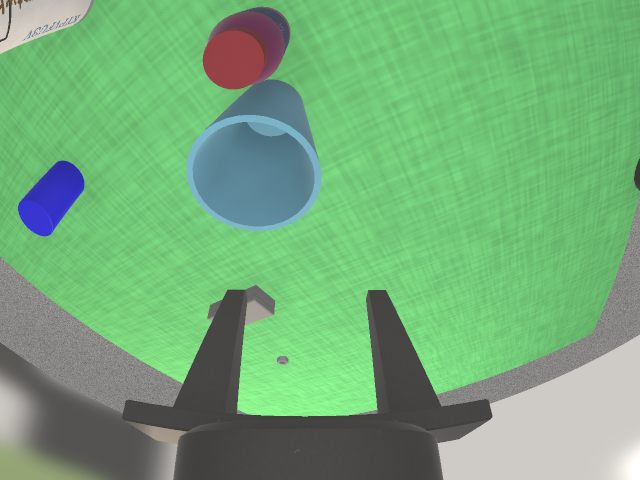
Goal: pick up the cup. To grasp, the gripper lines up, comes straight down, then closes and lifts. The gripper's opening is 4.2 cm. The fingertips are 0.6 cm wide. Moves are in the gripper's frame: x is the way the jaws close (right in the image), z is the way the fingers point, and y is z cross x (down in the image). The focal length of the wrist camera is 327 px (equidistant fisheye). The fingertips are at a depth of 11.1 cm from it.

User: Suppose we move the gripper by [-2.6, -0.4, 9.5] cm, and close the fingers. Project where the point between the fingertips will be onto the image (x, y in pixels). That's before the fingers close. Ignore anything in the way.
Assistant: [260, 152]

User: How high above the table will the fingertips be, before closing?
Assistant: 7.7 cm

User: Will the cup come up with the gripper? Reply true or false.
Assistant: false

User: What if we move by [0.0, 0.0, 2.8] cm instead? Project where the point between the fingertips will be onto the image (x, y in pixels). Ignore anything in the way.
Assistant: [306, 238]

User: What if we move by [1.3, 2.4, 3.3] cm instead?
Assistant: [335, 269]

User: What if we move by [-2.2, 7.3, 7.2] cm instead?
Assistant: [273, 274]

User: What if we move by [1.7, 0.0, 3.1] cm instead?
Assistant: [348, 234]
